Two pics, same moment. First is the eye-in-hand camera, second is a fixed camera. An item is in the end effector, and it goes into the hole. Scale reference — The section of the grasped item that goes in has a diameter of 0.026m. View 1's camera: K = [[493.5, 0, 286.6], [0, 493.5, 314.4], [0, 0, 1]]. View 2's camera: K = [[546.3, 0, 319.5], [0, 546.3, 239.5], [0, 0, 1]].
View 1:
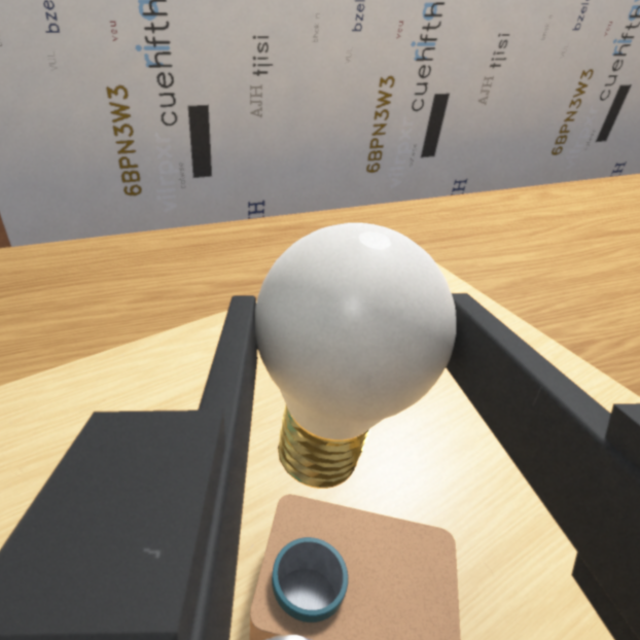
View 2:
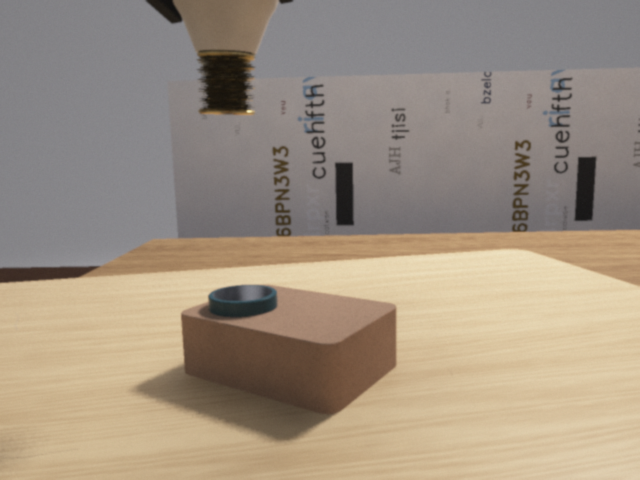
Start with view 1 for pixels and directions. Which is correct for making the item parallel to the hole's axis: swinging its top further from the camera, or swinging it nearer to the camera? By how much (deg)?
Further, 1°
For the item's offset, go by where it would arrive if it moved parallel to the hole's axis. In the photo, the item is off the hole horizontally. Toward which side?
The left side
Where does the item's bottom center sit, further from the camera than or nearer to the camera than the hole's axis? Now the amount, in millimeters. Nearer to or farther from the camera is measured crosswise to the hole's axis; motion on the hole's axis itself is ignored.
0 mm
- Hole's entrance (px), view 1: (310,573)
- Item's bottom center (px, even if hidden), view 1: (317,453)
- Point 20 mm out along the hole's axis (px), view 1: (314,550)
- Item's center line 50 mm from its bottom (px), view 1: (348,339)
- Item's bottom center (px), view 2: (226,114)
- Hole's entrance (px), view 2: (242,292)
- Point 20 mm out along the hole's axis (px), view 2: (240,250)
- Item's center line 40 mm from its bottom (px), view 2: (225,18)
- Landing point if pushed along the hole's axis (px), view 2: (236,291)
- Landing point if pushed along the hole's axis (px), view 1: (300,571)
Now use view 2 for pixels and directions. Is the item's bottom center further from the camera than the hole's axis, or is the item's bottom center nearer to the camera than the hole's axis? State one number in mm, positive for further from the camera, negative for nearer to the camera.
3
